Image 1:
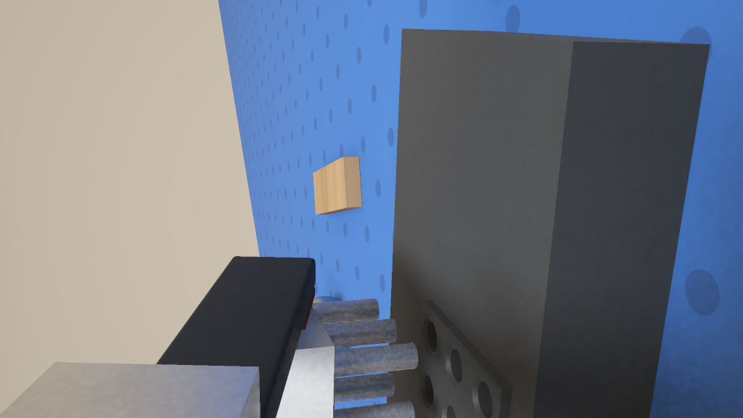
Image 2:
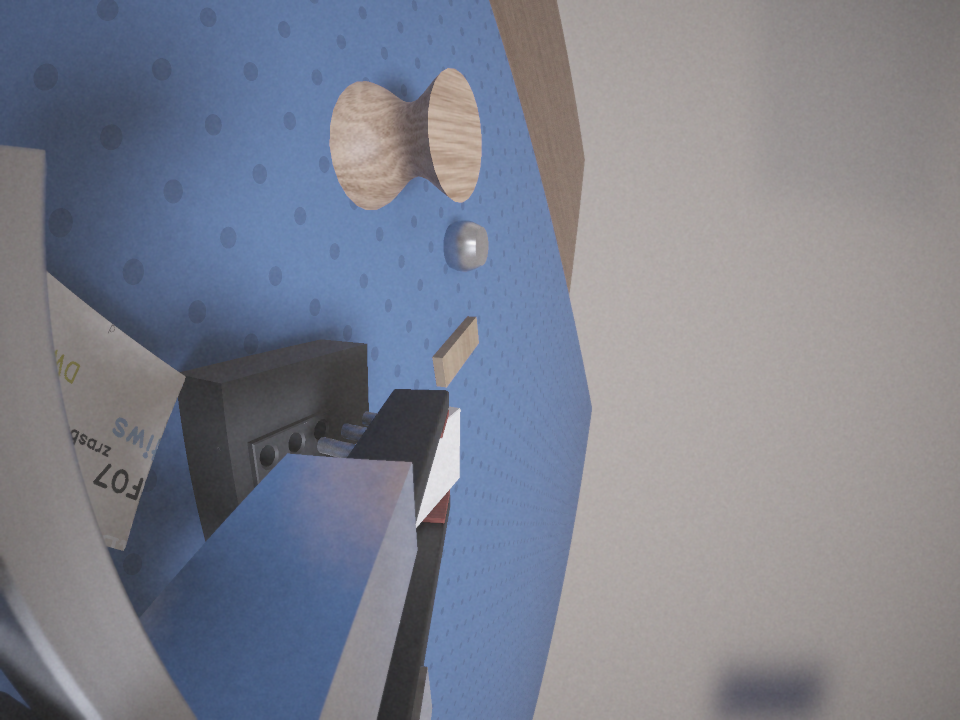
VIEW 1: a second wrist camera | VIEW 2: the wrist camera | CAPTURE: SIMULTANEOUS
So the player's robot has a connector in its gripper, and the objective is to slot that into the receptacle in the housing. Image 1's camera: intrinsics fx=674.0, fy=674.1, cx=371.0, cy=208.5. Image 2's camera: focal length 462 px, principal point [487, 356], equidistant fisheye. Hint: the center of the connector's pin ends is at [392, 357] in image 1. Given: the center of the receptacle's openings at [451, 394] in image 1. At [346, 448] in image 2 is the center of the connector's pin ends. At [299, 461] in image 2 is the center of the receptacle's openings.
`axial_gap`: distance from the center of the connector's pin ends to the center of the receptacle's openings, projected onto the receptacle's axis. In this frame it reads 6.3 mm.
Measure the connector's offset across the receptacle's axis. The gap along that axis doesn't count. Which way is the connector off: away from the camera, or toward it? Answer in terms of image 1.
away
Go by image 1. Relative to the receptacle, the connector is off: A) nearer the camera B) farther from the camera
B
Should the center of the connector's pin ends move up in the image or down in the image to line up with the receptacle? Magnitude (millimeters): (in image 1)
down, 8.4 mm
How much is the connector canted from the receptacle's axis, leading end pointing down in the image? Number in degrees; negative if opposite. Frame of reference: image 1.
1
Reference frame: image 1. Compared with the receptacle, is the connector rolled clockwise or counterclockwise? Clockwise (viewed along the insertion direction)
counterclockwise
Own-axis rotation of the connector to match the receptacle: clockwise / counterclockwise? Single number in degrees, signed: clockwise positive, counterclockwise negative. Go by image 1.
3
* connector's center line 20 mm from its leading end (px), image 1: [296, 367]
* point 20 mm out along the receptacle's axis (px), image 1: [348, 408]
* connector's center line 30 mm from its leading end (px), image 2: [431, 467]
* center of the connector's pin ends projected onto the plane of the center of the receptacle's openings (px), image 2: [330, 444]
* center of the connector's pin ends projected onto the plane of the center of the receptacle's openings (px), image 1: [420, 354]
